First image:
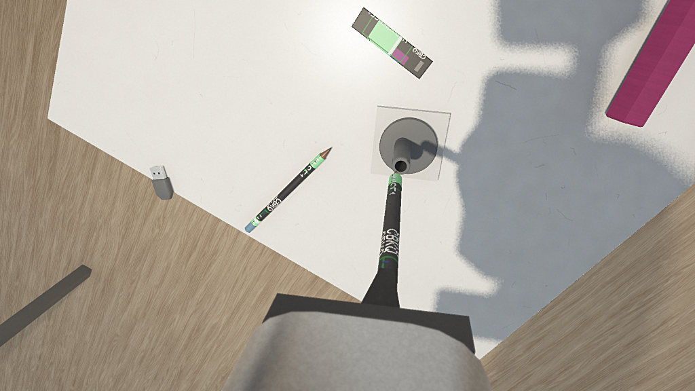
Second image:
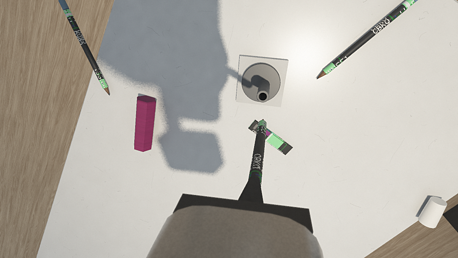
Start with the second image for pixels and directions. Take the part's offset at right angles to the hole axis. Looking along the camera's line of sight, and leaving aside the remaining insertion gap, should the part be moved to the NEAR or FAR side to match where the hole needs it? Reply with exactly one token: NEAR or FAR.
NEAR

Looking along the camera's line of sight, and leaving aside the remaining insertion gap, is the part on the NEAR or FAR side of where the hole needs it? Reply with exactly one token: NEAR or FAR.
FAR

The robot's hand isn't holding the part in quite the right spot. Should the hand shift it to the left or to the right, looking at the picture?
It should shift it to the left.

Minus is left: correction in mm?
-2.8 mm

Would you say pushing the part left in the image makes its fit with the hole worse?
No
